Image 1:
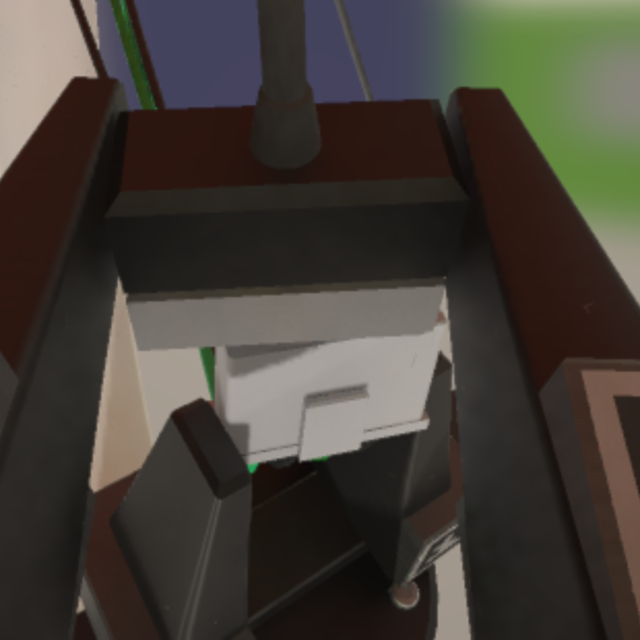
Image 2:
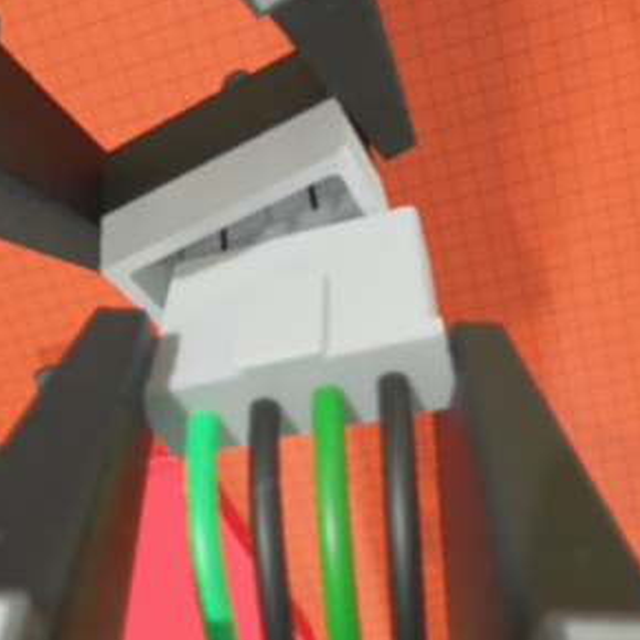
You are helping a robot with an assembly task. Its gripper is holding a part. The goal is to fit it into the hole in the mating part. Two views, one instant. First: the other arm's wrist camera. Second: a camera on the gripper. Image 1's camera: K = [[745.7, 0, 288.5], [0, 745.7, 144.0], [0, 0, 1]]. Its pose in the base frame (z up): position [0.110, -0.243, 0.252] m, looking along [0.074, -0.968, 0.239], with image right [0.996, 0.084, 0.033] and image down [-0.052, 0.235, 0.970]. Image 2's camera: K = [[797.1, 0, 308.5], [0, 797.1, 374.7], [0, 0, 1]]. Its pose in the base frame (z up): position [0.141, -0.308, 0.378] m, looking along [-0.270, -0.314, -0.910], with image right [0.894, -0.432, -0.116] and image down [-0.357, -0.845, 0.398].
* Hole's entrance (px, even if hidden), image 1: (282, 290)
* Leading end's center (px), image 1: (332, 312)
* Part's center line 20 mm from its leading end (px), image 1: (317, 416)
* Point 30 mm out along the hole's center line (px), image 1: (281, 408)
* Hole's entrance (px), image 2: (248, 250)
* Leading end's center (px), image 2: (301, 265)
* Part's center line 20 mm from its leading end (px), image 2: (296, 395)
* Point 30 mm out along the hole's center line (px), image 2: (275, 471)
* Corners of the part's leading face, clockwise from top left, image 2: (172, 263), (414, 203), (430, 268), (202, 320)
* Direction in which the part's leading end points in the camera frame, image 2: [0.02, -0.69, 0.72]
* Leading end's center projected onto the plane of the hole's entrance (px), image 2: (295, 230)
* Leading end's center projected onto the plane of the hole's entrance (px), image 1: (335, 285)
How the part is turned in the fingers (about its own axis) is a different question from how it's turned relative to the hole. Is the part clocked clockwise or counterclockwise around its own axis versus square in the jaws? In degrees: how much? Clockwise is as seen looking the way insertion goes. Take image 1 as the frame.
Counterclockwise, 19°
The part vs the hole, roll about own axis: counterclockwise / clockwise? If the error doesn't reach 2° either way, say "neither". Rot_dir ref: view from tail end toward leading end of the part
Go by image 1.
Clockwise
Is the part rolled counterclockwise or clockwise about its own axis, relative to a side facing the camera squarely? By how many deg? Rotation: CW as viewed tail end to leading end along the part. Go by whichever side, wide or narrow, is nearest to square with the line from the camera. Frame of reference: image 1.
Clockwise, 24°
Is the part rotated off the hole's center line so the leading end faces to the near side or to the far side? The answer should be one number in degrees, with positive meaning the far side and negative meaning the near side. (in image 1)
12
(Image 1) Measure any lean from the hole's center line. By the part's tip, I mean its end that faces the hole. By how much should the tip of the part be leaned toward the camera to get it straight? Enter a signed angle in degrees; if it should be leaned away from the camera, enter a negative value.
12°
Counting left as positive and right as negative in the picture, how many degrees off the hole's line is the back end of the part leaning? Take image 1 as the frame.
2°
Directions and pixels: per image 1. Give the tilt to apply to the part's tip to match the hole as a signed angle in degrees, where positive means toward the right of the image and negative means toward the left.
-2°
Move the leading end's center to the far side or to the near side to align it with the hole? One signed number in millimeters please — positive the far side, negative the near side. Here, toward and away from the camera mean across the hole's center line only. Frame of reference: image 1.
-1.2
